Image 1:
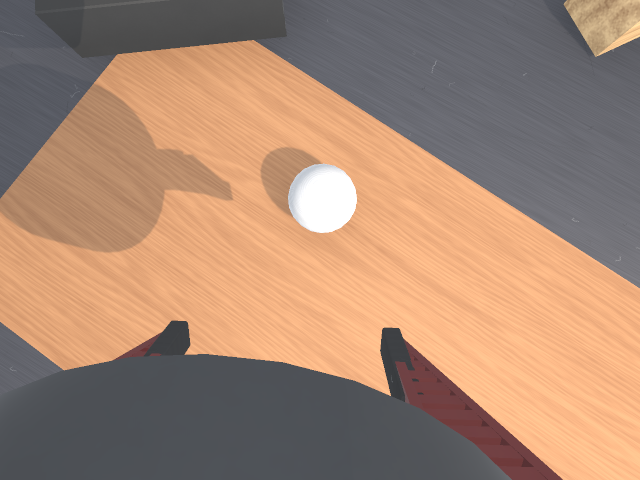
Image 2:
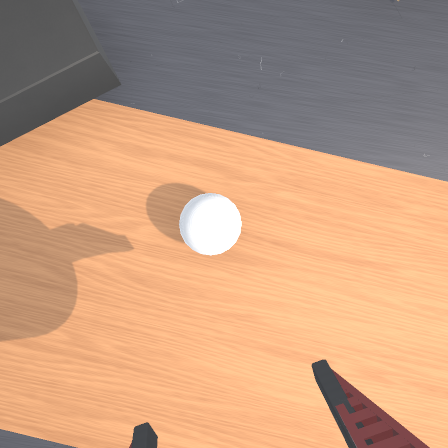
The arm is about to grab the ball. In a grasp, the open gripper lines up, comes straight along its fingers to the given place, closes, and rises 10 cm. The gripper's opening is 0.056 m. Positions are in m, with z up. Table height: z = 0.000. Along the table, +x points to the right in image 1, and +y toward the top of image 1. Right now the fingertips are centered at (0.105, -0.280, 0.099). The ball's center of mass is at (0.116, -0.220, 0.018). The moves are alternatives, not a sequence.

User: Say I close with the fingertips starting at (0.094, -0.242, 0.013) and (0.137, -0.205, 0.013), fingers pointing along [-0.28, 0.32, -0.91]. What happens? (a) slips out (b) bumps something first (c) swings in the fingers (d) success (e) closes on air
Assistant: d

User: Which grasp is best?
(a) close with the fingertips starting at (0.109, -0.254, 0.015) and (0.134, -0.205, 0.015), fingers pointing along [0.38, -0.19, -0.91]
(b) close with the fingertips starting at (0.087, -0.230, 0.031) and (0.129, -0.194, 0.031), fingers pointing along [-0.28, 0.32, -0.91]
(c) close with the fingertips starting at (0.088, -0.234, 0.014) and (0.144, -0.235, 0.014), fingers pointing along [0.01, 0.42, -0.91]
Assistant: (a)

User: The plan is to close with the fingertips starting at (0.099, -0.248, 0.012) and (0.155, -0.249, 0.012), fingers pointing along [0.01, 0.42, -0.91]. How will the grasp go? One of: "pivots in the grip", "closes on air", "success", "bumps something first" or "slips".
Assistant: closes on air

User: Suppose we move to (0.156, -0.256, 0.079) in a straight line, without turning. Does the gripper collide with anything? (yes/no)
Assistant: no

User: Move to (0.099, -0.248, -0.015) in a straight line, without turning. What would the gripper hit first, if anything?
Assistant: The table

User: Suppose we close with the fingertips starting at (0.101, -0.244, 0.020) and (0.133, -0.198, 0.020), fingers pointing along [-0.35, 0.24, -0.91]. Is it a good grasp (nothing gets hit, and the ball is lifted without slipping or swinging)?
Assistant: Yes

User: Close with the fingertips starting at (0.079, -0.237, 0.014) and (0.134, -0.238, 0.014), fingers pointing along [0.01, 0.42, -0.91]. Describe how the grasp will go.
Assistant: A finger catches its edge, and pushes it aside.

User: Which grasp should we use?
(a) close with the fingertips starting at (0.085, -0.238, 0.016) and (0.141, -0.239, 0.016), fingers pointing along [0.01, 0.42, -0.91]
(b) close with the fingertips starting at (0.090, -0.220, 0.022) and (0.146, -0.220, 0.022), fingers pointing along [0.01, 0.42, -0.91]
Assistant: (b)

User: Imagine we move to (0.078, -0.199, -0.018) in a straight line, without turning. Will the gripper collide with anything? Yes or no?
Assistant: Yes
